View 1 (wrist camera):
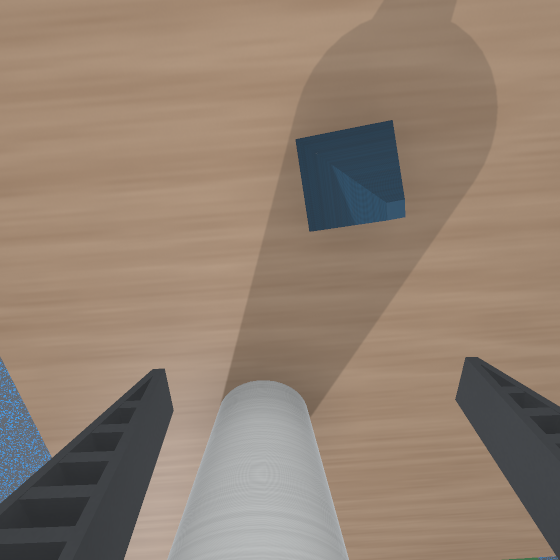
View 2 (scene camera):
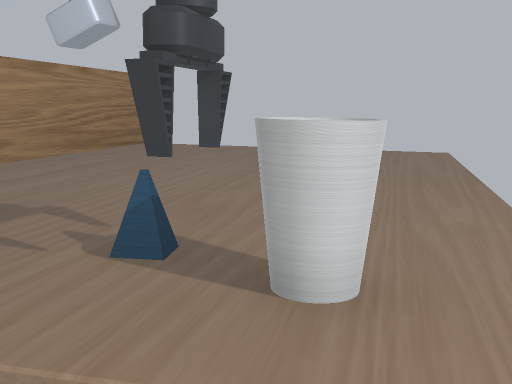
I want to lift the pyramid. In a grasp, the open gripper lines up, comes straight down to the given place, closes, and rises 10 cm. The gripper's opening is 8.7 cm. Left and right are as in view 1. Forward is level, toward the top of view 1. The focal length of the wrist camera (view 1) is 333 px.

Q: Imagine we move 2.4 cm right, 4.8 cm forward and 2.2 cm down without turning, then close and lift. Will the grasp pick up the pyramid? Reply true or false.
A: true

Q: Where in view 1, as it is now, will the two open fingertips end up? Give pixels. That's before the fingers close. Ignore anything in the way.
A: (249, 212) and (537, 202)
